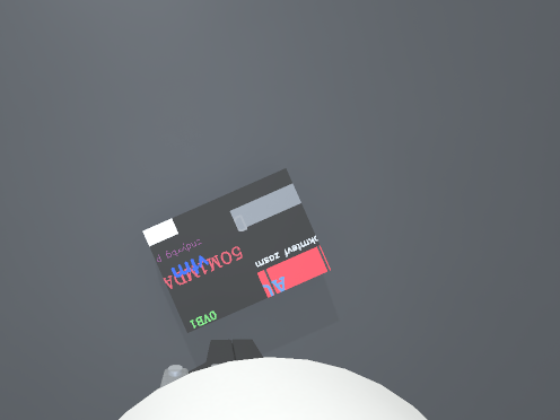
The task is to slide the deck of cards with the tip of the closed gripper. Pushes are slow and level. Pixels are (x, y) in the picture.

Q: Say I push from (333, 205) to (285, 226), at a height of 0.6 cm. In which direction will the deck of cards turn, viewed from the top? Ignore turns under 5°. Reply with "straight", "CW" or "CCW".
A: straight
